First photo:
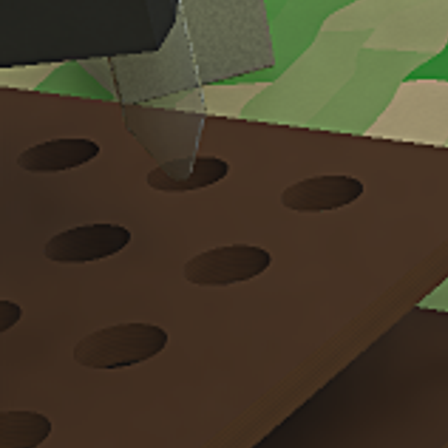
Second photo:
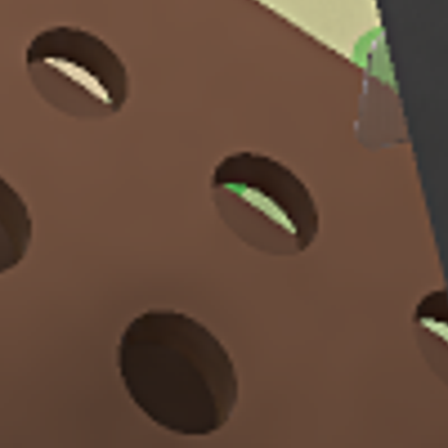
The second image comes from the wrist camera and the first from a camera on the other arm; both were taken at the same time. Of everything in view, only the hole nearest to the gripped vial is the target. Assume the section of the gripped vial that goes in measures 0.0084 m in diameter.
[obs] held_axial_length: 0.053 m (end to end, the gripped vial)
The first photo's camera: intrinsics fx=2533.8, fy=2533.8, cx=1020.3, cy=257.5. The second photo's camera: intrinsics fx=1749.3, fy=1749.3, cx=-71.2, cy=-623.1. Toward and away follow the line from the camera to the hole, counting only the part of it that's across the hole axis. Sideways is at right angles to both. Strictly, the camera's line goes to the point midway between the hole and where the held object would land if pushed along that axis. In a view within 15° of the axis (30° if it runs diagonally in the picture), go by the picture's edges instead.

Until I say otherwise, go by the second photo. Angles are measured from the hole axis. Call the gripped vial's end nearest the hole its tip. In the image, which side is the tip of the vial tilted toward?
Left

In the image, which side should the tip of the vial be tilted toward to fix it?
Right

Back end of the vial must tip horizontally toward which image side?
Left

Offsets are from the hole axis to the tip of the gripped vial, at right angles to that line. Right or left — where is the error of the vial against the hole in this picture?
Right

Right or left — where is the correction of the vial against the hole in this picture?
Left
